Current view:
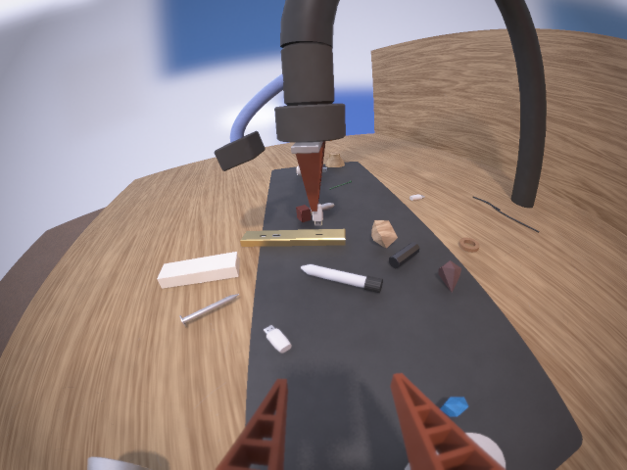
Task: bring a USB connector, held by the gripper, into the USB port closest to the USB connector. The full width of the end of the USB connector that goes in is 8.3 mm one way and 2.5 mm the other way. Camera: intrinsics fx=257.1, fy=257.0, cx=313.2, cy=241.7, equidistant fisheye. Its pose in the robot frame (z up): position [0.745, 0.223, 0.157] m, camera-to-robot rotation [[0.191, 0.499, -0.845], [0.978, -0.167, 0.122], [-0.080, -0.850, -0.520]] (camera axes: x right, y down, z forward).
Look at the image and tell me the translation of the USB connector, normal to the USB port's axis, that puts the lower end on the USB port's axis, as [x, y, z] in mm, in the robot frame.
[-0.1, 0.1, 0.0]
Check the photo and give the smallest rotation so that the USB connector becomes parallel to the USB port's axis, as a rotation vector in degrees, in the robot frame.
[-2, -6, 0]
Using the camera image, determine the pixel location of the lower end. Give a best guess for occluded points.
(318, 225)
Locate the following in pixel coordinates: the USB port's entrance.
(319, 234)
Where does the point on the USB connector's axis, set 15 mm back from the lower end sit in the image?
(317, 213)
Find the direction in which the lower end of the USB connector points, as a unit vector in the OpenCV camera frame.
[0.09, 0.79, 0.61]
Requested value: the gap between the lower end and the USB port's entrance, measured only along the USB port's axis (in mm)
12.5 mm
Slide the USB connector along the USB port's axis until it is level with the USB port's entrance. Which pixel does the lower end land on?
(319, 234)
